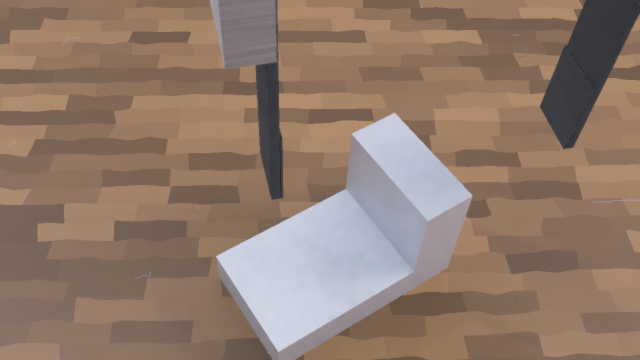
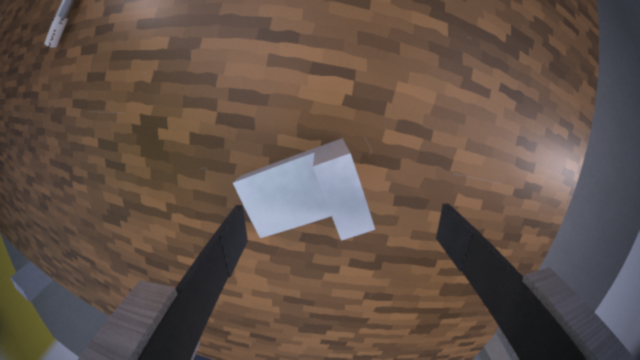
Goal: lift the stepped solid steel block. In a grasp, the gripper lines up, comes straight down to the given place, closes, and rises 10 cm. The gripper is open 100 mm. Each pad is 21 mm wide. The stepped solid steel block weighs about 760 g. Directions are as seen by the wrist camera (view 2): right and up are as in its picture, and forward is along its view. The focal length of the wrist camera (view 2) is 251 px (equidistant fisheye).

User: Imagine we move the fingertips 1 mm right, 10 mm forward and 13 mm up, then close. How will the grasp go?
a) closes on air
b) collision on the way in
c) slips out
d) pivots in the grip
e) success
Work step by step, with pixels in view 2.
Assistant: Open fingertips: (251, 195) and (432, 194)
Their height above the table: 54 mm
Way in: clear.
Between the pads: nothing. They close 2 mm short of it.
Answer: a

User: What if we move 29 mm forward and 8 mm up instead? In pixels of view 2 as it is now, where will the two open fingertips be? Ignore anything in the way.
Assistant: (258, 202) and (419, 201)

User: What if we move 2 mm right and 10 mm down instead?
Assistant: (249, 243) and (440, 240)
